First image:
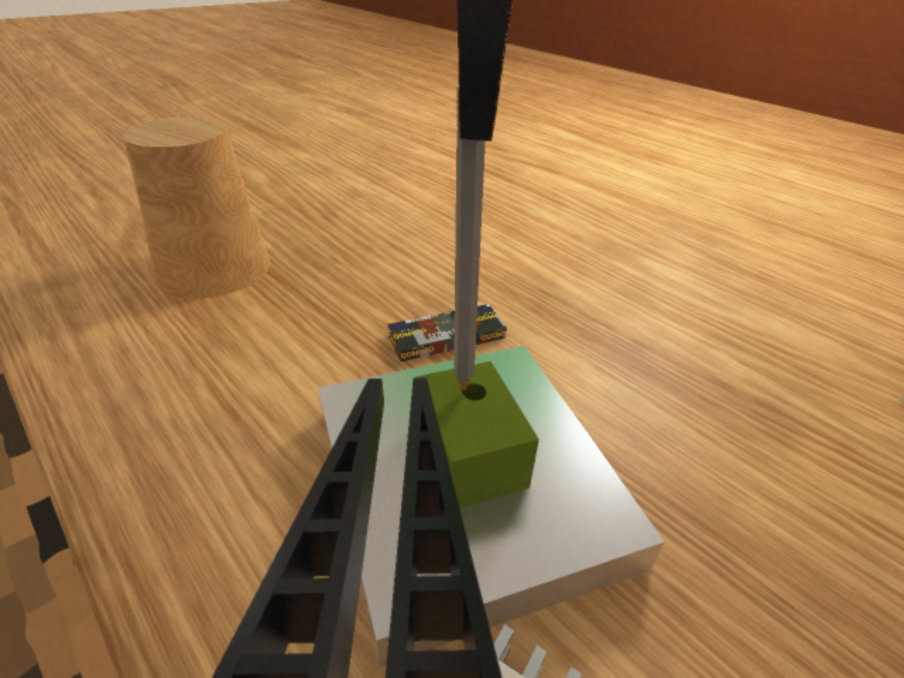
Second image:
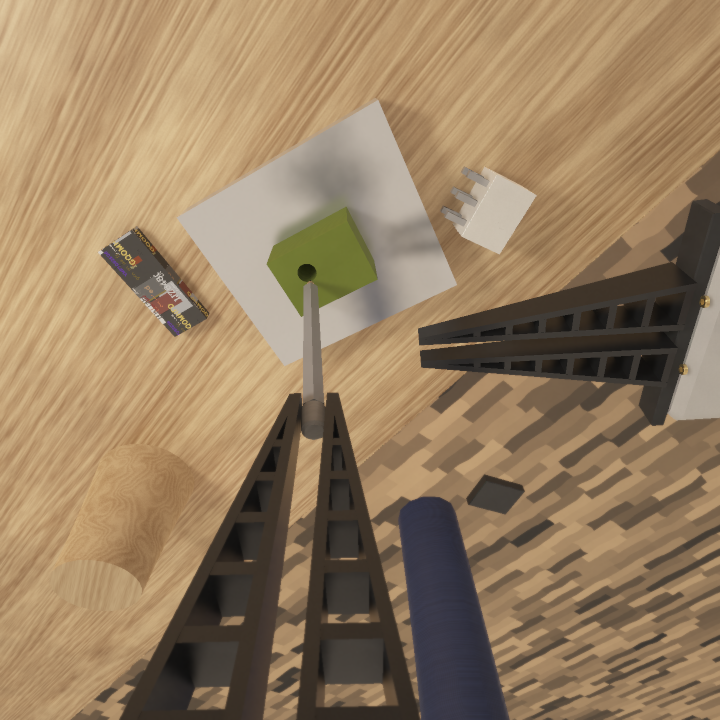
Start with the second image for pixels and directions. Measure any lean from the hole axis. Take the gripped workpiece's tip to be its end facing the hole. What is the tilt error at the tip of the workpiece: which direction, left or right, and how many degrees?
Left, 3°

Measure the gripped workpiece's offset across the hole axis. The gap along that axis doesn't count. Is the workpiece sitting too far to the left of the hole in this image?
No

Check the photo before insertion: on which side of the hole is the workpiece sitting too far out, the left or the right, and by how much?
The right, 2.3 mm

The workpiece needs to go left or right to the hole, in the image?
Left

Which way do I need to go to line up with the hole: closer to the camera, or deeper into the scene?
Closer to the camera.

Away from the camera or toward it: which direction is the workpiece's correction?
Toward the camera.

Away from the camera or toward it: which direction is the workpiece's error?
Away from the camera.
